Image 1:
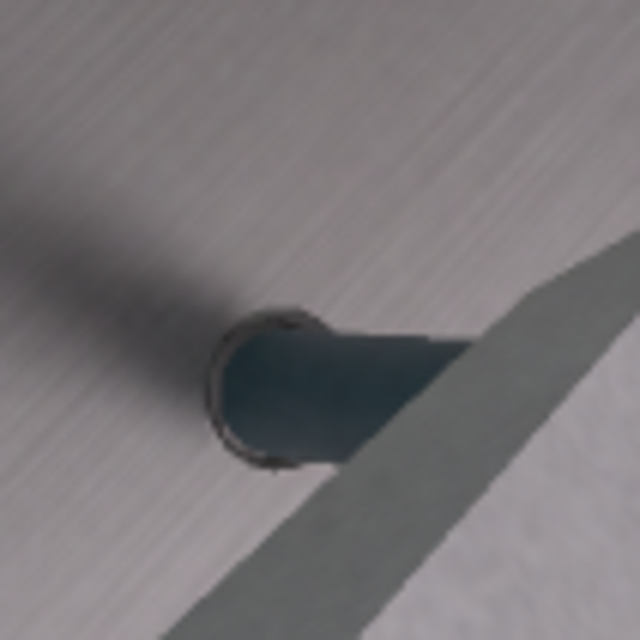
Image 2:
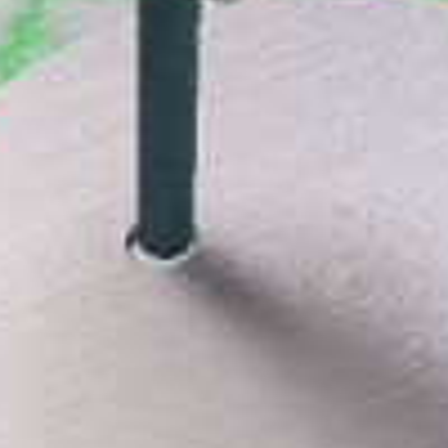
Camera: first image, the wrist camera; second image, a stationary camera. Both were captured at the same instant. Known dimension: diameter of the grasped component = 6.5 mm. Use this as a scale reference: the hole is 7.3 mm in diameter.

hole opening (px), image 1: (280, 388)
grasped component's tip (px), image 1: (280, 393)
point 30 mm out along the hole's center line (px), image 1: (608, 421)
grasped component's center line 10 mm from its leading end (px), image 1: (358, 400)
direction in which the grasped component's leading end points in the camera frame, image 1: [-0.59, -0.01, 0.81]
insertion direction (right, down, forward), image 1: [-0.67, -0.03, 0.74]
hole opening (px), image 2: (162, 240)
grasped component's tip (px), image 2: (165, 236)
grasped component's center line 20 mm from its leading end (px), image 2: (166, 116)
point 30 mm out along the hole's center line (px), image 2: (137, 45)
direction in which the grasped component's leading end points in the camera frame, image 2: [-0.03, 0.64, 0.77]
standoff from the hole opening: 0.5 mm
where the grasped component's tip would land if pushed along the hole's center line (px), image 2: (165, 239)
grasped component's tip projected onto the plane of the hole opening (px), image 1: (275, 392)

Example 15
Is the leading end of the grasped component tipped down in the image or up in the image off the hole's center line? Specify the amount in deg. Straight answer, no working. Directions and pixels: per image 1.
0°

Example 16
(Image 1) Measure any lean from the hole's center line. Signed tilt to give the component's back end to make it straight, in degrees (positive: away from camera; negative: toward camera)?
+6°

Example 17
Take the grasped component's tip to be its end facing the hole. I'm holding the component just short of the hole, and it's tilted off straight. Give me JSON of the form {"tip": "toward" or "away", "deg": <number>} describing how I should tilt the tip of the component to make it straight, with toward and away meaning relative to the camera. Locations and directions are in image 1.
{"tip": "toward", "deg": 6}

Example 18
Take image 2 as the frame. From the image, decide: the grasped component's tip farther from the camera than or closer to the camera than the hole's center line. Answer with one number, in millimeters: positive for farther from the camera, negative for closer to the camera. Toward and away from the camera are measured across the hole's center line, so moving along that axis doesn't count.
0.0
